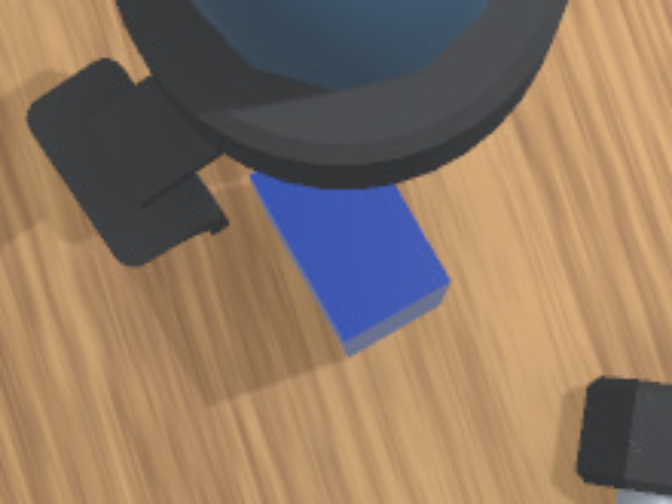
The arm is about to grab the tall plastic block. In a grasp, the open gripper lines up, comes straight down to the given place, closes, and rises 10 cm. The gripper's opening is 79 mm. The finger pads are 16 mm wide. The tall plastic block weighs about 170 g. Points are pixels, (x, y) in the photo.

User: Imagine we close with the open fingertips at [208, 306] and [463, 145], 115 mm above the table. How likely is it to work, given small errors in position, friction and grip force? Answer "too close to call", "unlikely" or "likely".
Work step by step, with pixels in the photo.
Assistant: Way in: clear.
The fingers overlap it by 6 mm from their tips.
Width at the pads: 32 mm
Once gripped, the pads press on it head-on.
Weight: about 170 g
Center of mass: [351, 245], 3 mm horizontally from the middle of where it's gripped
The pads can hold that.
Answer: likely
